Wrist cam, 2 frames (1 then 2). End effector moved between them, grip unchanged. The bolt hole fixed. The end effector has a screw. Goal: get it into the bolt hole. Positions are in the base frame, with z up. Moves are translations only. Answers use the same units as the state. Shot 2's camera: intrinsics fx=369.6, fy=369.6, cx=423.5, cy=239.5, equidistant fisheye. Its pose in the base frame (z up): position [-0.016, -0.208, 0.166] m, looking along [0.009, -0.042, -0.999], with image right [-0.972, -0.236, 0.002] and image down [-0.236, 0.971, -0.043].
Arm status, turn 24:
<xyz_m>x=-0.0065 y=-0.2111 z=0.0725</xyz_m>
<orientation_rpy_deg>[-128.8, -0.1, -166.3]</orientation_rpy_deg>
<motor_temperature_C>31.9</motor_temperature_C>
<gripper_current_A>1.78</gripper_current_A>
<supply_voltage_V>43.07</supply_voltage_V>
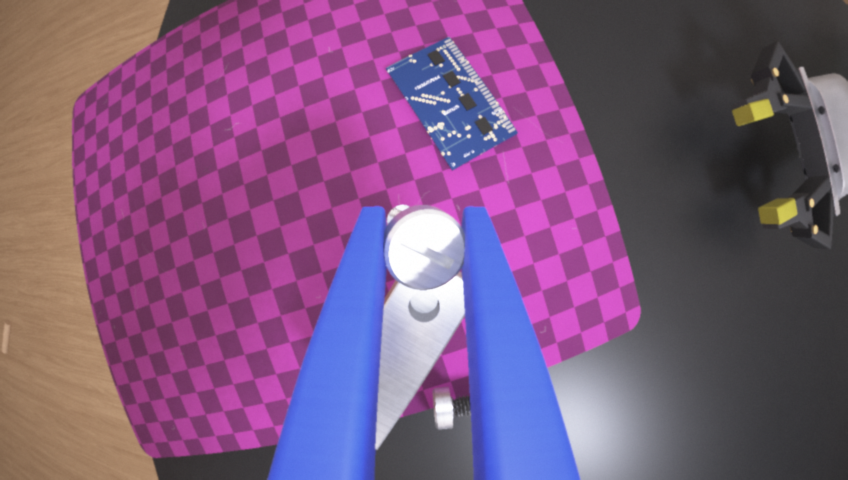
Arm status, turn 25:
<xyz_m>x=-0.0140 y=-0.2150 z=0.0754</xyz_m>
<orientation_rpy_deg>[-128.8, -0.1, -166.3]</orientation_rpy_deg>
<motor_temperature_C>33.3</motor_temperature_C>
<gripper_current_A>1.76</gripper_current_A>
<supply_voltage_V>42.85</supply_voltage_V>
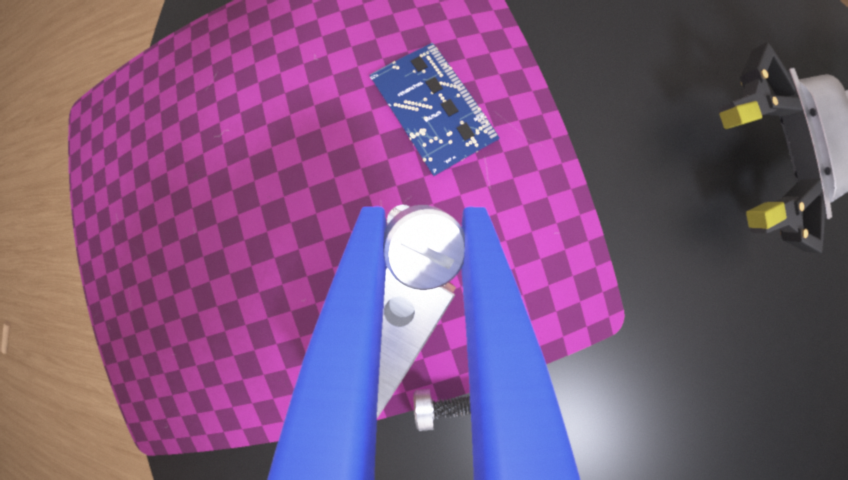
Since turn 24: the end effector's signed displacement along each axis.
x=-0.0075 y=-0.0039 z=0.0029

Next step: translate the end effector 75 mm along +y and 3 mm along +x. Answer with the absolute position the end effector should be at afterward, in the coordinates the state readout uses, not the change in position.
x=-0.0110 y=-0.1400 z=0.0754
